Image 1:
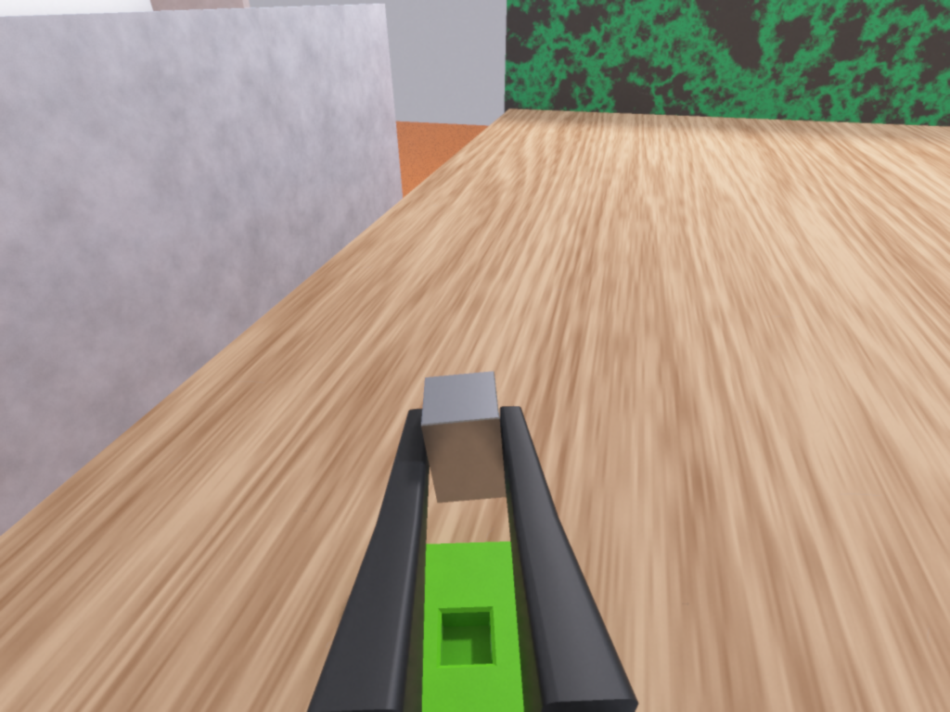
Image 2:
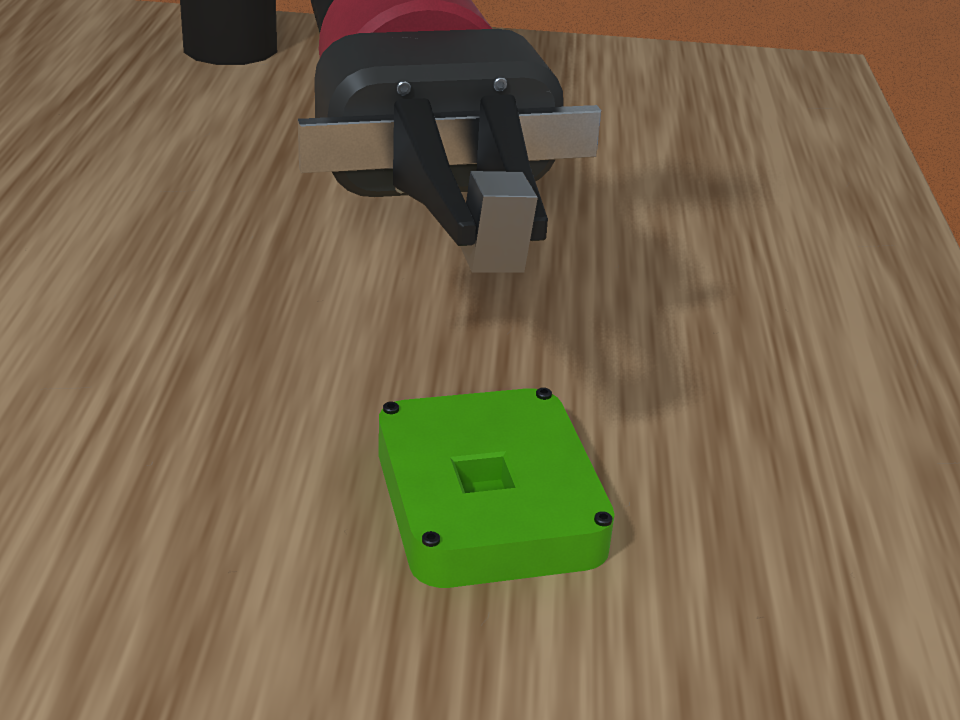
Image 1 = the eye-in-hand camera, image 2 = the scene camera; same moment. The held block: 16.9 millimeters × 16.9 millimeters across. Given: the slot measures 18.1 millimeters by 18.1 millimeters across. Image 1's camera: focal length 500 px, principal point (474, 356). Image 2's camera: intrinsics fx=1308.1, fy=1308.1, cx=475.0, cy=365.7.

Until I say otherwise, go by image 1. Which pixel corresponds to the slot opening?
(466, 635)
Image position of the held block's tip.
(470, 474)
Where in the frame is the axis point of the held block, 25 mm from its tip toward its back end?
(460, 401)
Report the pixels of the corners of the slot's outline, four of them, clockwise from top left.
(441, 611), (489, 609), (492, 662), (440, 664)
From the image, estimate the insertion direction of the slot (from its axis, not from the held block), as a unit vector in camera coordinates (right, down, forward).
[0.01, 0.81, 0.58]
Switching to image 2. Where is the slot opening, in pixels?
(484, 471)
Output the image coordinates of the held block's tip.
(491, 259)
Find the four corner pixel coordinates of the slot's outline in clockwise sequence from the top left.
(454, 458), (503, 453), (516, 485), (465, 490)
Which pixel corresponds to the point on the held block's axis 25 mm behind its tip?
(503, 187)
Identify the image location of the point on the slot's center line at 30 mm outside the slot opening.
(489, 402)
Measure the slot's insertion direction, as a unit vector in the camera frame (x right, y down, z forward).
[-0.05, 0.83, 0.56]
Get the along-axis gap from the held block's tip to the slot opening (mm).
85.8 mm
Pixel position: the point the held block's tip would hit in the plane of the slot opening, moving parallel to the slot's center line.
(477, 472)
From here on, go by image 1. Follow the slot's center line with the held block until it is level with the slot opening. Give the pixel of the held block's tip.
(473, 635)
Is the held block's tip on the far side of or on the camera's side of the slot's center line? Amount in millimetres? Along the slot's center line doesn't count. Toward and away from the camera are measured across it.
far side, 0.1 mm
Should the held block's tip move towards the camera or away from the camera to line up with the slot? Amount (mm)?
towards, 0.1 mm
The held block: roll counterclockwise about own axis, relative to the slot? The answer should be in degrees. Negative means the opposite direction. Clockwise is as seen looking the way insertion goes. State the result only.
0
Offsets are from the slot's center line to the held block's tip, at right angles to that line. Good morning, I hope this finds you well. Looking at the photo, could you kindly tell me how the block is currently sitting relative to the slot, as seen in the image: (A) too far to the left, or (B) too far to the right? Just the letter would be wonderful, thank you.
B
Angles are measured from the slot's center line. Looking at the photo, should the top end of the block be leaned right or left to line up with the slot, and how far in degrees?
Right, 5°
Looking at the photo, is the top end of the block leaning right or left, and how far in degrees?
Left, 5°
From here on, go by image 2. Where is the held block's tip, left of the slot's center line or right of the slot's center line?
left
